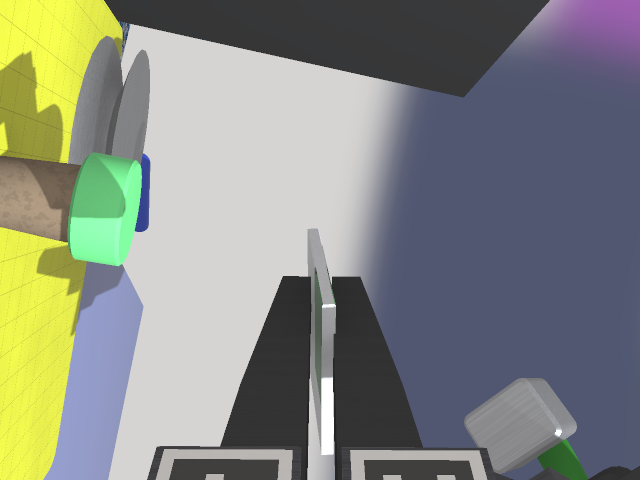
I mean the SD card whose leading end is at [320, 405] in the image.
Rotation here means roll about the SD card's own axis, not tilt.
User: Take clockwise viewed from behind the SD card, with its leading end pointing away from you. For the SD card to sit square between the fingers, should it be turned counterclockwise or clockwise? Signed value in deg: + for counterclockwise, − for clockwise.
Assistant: -6

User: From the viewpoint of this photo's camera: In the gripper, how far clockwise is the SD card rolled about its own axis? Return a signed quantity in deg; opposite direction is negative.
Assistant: -6
